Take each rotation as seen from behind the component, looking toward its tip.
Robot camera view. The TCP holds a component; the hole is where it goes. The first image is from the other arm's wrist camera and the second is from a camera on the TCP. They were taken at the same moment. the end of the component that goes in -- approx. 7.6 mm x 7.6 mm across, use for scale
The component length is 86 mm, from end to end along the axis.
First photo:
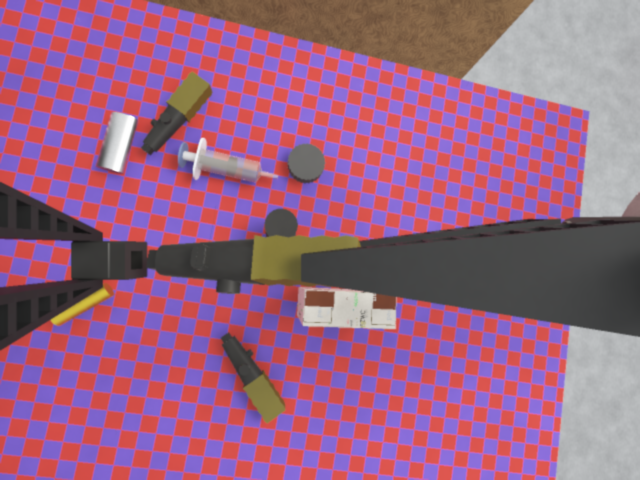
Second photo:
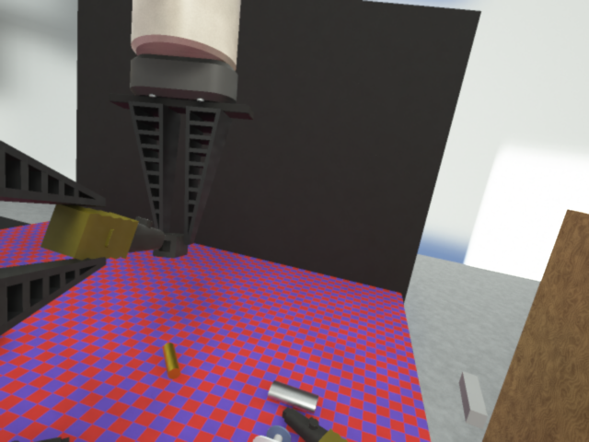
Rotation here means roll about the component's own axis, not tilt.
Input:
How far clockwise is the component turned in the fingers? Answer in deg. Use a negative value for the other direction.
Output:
+17.1
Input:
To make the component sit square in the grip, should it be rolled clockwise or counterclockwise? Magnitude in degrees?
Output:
counterclockwise, 17.1 deg
